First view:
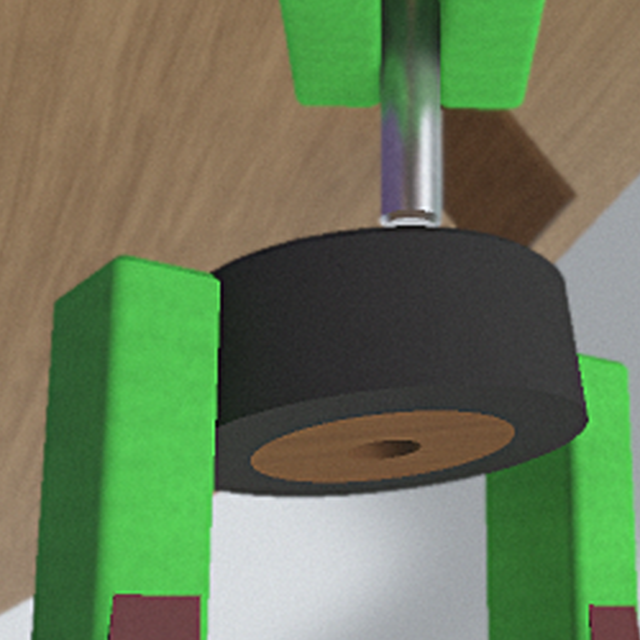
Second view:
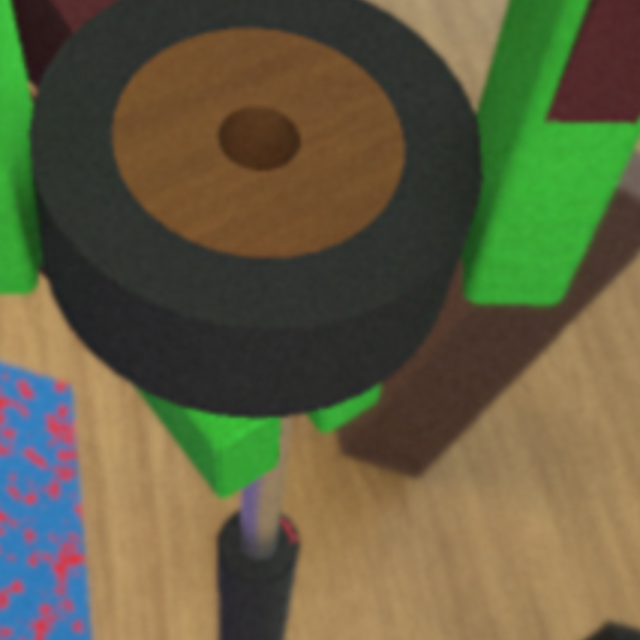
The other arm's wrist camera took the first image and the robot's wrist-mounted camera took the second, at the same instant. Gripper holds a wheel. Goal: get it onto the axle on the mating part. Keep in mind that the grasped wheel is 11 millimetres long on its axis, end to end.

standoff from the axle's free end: 7 mm
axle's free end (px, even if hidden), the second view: (278,274)
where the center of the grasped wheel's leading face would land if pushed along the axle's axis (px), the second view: (245,297)
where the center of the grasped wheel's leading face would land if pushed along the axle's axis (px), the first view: (368,227)
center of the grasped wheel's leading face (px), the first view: (367,310)
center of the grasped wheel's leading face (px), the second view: (247,249)

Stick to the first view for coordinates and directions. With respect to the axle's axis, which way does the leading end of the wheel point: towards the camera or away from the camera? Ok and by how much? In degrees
4° away

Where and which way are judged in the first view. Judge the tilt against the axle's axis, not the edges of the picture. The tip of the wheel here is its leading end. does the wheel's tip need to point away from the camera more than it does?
no
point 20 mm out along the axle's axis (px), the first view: (411,482)

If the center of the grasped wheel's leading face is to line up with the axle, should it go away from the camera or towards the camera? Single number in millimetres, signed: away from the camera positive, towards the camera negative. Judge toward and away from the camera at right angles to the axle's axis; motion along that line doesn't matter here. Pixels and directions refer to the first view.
0
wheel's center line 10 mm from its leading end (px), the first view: (382,435)
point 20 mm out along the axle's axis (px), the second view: (291,107)
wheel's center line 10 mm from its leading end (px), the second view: (258,150)
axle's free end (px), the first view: (410,227)

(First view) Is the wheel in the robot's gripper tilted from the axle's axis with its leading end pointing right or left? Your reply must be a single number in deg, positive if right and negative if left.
-7

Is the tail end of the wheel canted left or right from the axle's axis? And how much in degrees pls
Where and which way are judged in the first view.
7° right

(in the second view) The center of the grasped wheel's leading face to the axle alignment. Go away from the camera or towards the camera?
away
